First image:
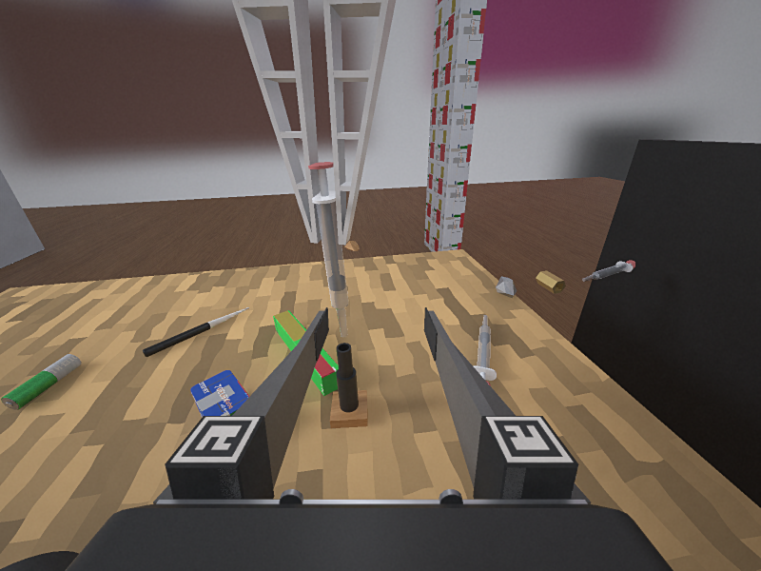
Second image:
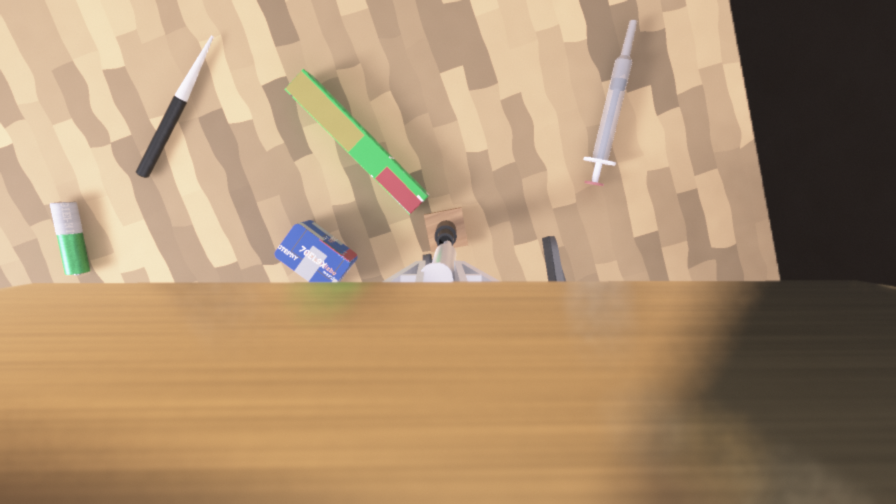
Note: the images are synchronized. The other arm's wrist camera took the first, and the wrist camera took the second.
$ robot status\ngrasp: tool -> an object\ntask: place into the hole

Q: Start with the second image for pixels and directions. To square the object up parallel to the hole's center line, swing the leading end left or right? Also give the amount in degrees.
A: left, 1.5 degrees
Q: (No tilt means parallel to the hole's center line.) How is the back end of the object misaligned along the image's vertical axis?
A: Tilted down
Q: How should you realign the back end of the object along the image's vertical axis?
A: Tilt it up
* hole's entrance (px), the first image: (343, 347)
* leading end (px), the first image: (344, 335)
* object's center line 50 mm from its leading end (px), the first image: (334, 265)
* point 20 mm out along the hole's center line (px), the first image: (341, 322)
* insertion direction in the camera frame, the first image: [0.02, 0.89, 0.46]
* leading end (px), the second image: (447, 244)
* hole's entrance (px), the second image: (445, 241)
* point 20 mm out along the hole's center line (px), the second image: (444, 247)
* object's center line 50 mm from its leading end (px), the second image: (443, 266)
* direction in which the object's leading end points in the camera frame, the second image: [0.03, -0.22, 0.97]
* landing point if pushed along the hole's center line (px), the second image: (447, 241)
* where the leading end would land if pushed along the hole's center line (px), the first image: (345, 347)
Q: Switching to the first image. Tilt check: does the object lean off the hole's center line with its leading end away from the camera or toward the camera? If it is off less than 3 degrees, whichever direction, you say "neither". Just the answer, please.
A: neither
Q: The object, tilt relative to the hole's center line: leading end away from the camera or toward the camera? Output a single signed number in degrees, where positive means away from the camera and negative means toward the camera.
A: 1.4
